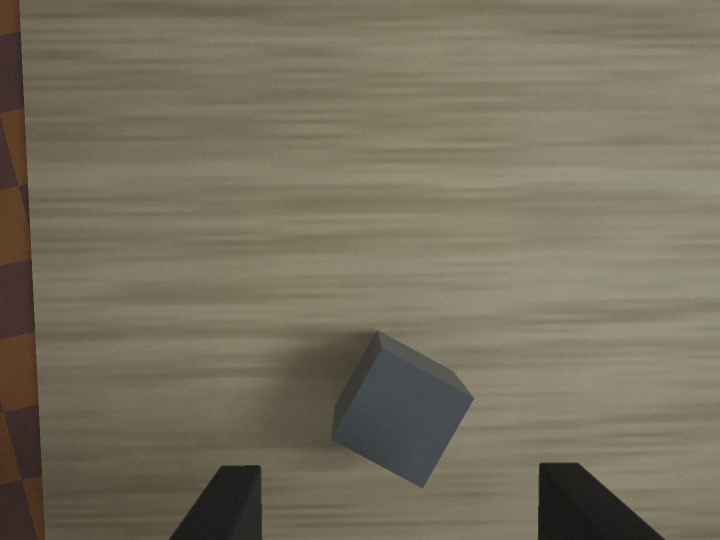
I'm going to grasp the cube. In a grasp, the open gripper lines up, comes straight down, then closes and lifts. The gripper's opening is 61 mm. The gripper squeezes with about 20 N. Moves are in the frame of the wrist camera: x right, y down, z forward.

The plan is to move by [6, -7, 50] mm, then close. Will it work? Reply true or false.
true

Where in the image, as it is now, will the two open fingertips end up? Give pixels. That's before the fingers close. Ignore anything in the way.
[310, 416] and [501, 415]

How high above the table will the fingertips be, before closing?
26 mm
